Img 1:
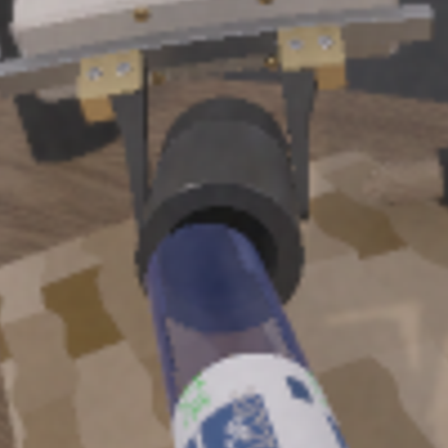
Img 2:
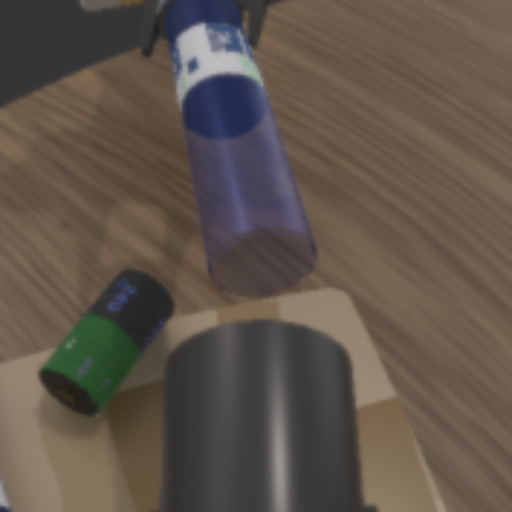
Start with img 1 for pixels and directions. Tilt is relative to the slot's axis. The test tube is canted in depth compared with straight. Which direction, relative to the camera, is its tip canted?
Away from the camera
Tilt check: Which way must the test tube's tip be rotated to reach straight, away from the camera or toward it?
The tip must be rotated 2° toward the camera.
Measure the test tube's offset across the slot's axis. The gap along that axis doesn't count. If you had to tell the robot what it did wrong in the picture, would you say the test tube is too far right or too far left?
I'd say it's too far left.
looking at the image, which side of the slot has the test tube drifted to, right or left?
left
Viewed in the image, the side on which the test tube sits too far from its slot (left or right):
Left
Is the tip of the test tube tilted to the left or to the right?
The tip is tilted to the left.
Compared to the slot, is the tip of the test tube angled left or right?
Left.
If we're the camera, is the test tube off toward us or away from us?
toward us
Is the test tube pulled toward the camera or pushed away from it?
pulled
